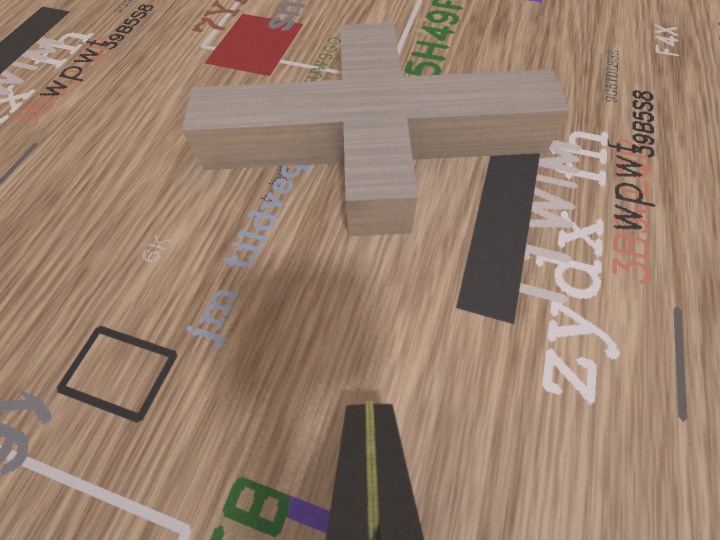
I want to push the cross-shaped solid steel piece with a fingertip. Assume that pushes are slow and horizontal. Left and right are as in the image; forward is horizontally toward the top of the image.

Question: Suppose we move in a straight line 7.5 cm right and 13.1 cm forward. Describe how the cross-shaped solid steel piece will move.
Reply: It slides, and turns counterclockwise by about 20° (seen from above).

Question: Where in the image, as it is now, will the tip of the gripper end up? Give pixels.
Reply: (558, 58)

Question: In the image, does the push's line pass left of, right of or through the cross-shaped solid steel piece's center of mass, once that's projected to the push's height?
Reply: Right of it

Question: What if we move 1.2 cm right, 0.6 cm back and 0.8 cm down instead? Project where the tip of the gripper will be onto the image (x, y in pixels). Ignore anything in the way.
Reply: (417, 446)

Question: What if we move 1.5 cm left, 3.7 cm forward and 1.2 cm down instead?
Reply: (319, 294)
